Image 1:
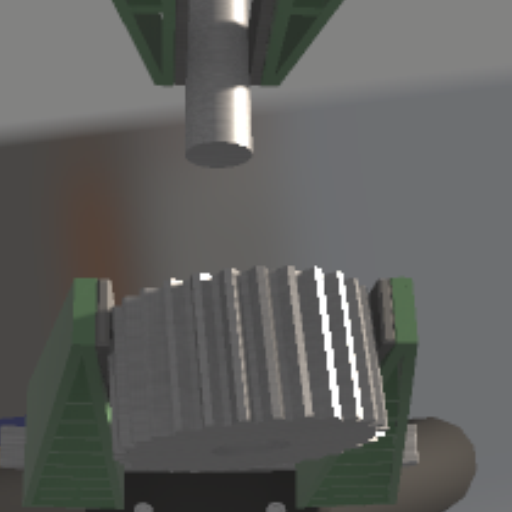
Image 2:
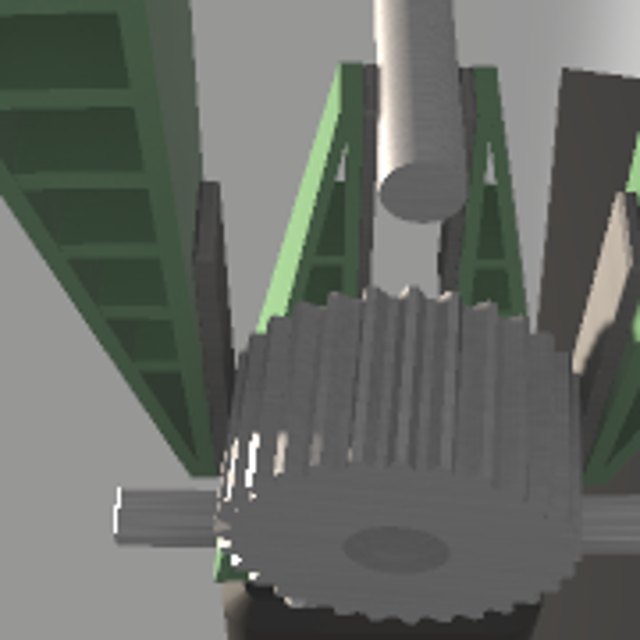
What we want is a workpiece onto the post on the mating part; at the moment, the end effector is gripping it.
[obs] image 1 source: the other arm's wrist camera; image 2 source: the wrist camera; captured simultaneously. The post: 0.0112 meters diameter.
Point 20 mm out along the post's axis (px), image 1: (220, 270)

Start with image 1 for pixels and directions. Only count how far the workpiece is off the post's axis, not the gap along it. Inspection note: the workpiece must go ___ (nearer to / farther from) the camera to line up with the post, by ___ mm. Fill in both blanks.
Farther from, 3.8 mm

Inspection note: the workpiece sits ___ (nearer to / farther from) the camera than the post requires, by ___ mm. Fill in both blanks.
Nearer to, 3.8 mm
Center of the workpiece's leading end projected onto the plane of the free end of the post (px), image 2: (403, 214)
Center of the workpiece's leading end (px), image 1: (237, 314)
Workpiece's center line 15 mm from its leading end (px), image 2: (400, 502)
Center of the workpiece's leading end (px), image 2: (408, 388)
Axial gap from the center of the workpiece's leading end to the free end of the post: 28.0 mm
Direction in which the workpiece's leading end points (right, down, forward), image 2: [0.09, -0.89, 0.44]

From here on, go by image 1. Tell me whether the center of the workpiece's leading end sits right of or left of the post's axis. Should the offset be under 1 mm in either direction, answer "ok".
Right

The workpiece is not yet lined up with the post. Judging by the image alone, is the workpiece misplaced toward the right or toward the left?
Toward the right

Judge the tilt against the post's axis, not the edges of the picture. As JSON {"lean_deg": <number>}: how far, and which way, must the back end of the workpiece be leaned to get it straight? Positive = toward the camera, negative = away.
{"lean_deg": -4}

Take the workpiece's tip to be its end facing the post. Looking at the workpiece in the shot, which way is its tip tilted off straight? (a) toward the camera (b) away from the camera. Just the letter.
b
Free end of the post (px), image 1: (218, 155)
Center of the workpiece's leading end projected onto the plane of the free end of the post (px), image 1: (234, 145)
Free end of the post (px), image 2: (423, 193)
